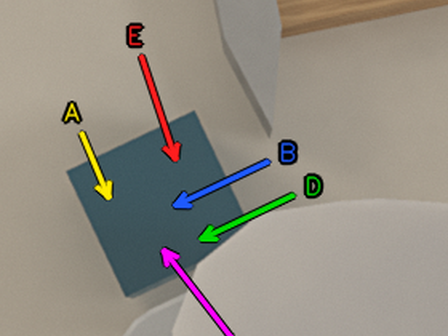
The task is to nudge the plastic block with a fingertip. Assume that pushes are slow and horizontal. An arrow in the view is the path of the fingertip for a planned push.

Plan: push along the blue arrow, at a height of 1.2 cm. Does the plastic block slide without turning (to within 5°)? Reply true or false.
true
